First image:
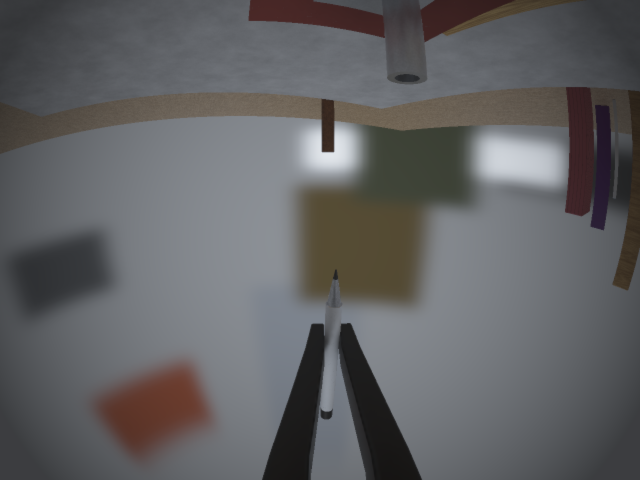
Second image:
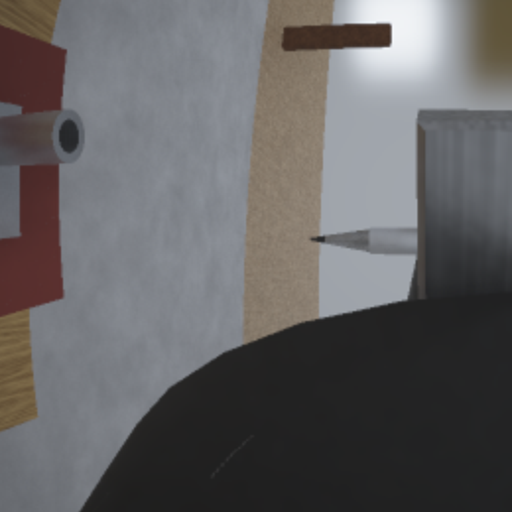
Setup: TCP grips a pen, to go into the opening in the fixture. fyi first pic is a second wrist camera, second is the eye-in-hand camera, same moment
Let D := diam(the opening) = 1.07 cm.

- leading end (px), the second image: [310, 239]
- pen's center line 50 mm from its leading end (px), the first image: [330, 359]

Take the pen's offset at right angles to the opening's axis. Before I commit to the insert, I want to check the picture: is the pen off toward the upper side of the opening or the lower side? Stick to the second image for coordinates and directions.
It's off toward the lower side in the picture.

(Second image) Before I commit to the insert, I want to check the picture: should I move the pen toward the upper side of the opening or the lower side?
Move it toward the upper side in the picture.
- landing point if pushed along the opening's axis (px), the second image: [74, 232]
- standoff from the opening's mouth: 80.4 mm
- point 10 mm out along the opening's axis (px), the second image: [92, 134]
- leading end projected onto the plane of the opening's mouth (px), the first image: [336, 67]
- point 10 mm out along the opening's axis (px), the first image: [408, 100]

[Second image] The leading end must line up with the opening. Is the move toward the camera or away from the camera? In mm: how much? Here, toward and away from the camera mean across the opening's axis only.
toward, 2.2 mm

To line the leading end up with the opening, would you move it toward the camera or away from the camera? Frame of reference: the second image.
toward
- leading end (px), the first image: [336, 269]
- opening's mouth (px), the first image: [407, 78]
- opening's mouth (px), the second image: [69, 136]
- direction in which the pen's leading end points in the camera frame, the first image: [0.03, -0.95, -0.30]
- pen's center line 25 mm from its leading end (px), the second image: [402, 241]

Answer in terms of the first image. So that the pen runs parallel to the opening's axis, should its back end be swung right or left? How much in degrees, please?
right, 2°
